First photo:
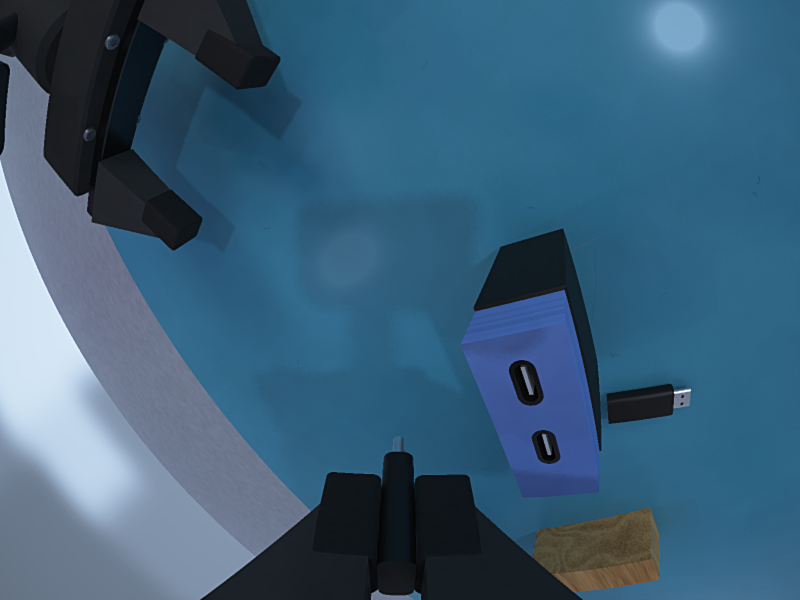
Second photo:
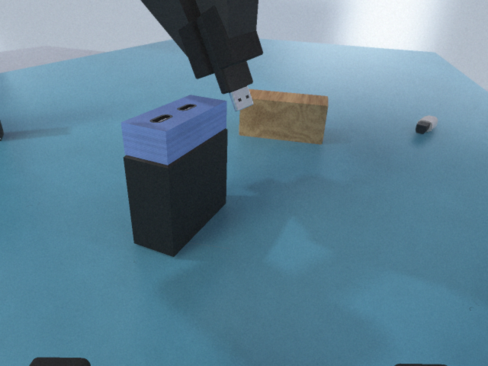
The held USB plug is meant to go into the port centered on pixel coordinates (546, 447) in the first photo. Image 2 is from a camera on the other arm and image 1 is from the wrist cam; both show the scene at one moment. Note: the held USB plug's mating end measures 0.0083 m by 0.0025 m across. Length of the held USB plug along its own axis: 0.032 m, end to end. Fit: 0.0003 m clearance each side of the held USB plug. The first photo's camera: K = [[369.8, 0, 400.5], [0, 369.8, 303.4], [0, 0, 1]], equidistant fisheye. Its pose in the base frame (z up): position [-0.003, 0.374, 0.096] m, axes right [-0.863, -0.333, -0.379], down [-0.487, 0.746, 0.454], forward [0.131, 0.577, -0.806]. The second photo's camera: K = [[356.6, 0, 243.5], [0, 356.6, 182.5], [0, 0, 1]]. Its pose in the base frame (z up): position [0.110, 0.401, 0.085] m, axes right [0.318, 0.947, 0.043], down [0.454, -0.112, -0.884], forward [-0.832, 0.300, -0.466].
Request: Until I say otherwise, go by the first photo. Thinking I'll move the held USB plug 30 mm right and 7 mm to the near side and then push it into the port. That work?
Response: Not yet. Swing the held USB plug's back end 20.7 deg left and 12.2 deg to the far side, pivoting on its tip. Twist it 25.4 deg counterclockwise, as seen from its back end. Then make that move, and guide it straight in.
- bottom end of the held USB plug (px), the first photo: (398,449)
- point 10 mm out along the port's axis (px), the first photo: (540,485)
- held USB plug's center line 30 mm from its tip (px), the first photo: (396,568)
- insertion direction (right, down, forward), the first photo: [0.38, -0.45, 0.81]
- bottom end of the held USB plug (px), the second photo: (244,107)
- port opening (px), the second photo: (187,107)
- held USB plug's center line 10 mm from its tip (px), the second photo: (235,80)
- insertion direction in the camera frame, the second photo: [-0.04, 0.88, 0.47]
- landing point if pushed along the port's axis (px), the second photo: (243,125)
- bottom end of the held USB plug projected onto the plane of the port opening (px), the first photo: (409,429)
